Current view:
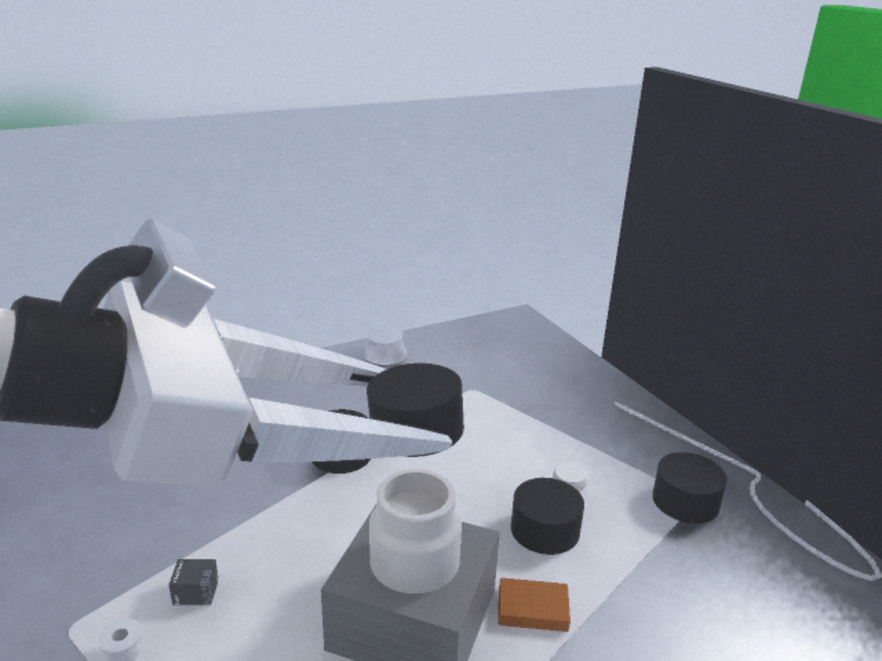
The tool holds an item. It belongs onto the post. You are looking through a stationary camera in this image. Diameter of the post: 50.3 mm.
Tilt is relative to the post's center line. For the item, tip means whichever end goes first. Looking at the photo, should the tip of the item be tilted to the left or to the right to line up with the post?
To the left.
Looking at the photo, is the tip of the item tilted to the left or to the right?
To the right.
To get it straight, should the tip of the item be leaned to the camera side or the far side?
Lean it 2° to the far side.
